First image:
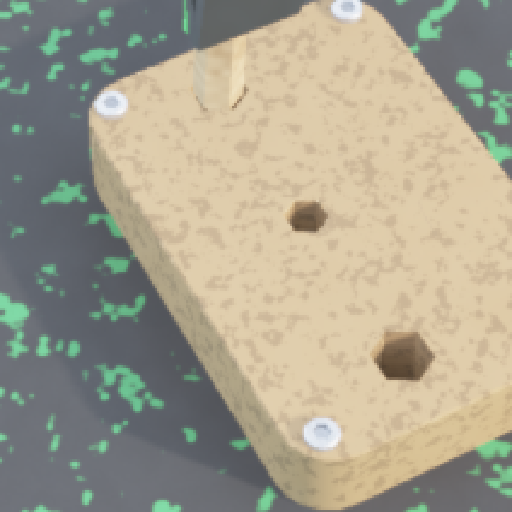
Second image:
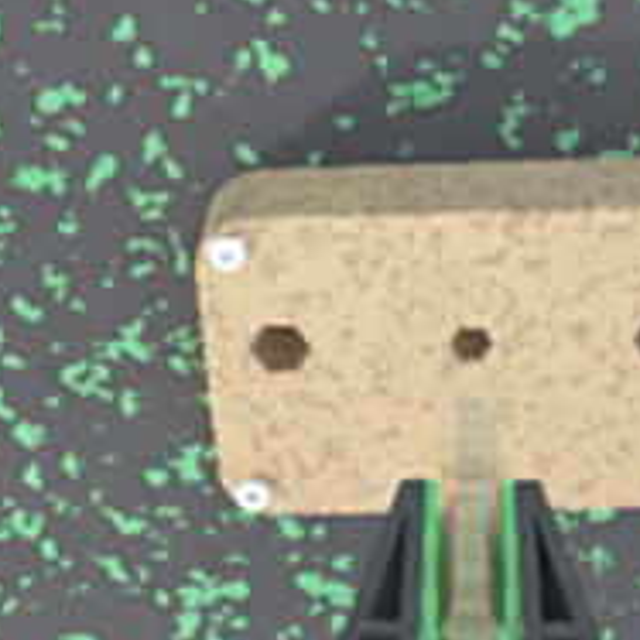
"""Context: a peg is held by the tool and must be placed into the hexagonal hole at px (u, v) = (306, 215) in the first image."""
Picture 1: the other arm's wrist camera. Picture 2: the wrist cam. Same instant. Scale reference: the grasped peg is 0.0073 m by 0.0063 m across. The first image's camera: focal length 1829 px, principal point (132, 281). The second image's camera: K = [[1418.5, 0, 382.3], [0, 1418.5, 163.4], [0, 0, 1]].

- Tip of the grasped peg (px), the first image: (217, 93)
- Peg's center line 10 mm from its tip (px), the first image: (220, 49)
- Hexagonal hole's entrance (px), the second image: (471, 344)
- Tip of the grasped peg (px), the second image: (469, 415)
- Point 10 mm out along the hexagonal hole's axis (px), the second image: (474, 379)
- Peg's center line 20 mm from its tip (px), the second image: (470, 519)
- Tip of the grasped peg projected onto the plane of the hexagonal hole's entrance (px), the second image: (460, 248)
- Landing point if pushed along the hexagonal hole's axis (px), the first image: (216, 262)
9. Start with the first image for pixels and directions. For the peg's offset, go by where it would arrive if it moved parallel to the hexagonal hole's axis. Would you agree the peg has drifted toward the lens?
Yes
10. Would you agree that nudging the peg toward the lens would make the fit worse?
Yes
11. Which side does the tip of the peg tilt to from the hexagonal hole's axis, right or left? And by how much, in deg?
2° left
